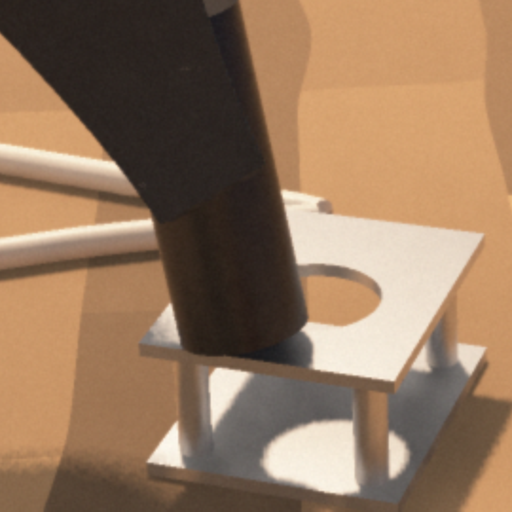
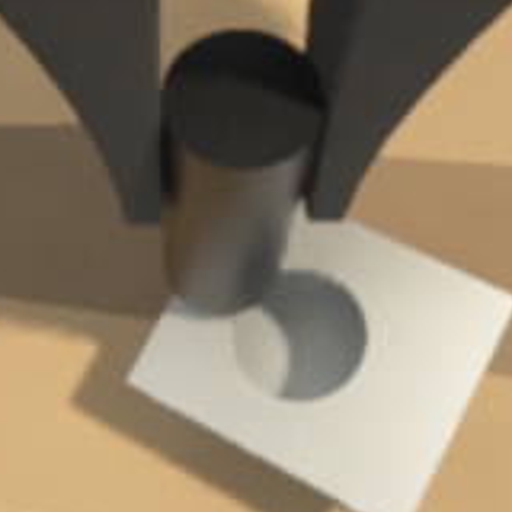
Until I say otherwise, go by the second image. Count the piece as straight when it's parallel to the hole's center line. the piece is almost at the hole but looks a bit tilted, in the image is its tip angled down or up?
its tip is angled down.
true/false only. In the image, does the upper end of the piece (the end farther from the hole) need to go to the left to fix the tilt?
true
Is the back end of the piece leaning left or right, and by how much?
Right, 9°
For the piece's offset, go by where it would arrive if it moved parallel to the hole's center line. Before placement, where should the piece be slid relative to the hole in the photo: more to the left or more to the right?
It should be slid more to the right.
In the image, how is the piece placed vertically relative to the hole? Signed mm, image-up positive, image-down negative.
+11.7 mm
